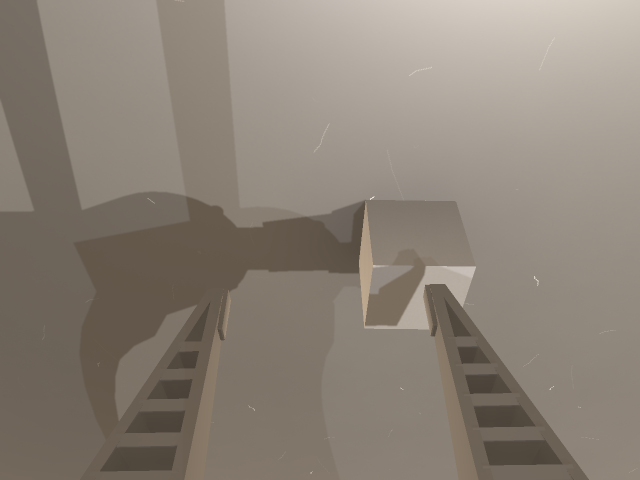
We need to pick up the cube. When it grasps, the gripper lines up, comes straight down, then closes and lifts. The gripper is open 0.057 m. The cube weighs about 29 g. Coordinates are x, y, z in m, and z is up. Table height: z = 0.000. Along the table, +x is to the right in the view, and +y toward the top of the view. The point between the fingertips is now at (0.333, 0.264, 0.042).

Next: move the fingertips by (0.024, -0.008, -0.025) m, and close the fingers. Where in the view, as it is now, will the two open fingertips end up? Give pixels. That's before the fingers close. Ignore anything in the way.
(312, 254) and (480, 250)

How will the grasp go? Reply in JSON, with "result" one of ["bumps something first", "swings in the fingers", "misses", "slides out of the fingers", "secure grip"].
{"result": "secure grip"}

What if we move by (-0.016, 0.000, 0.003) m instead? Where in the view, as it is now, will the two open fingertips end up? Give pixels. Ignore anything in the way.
(173, 302) and (370, 298)
